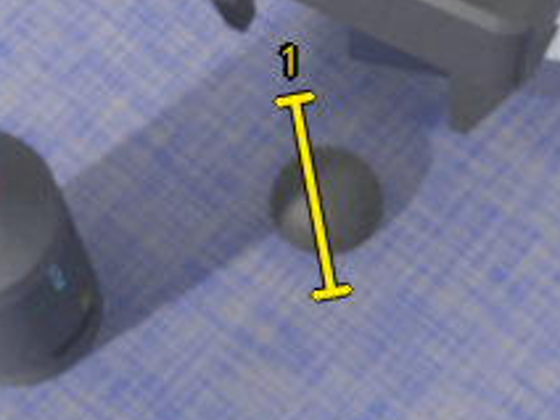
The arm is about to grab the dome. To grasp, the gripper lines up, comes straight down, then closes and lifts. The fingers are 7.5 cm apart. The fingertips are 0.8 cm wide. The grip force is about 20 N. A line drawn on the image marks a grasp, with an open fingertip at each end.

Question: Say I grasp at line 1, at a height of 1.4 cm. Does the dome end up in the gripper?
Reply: No
